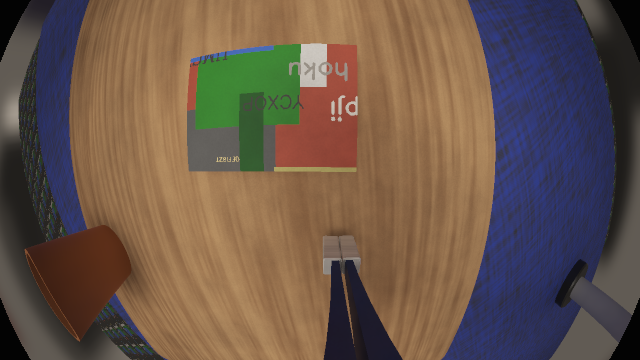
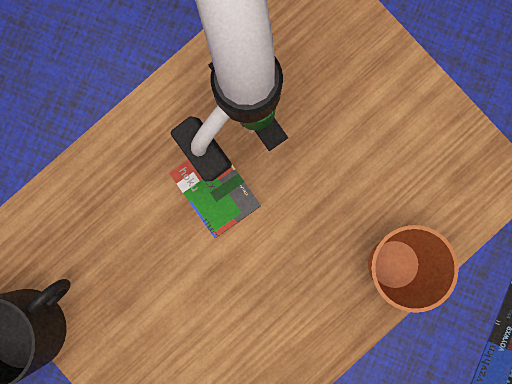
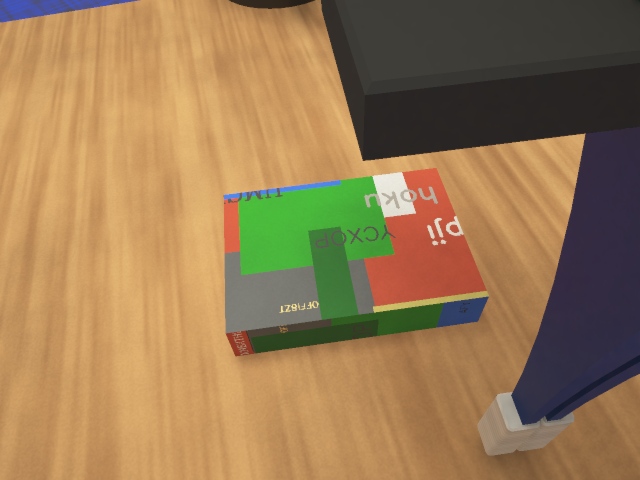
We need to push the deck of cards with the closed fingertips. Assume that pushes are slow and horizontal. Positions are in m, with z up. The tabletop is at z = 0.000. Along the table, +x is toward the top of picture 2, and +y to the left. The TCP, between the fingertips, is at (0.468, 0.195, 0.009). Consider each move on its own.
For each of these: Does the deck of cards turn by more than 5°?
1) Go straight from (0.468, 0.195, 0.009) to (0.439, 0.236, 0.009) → Yes.
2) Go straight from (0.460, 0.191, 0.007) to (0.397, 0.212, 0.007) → Yes.
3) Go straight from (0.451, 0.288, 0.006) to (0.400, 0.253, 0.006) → Yes.
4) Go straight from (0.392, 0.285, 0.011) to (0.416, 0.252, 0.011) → Yes.
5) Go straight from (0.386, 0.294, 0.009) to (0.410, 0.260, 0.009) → Yes.
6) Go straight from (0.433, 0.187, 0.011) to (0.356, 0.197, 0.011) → Yes.
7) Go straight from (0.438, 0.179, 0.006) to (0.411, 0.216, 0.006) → No.
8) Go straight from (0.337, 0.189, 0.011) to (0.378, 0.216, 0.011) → No.
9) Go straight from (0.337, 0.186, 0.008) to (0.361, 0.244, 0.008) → Yes.
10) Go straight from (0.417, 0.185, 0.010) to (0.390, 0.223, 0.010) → Yes.
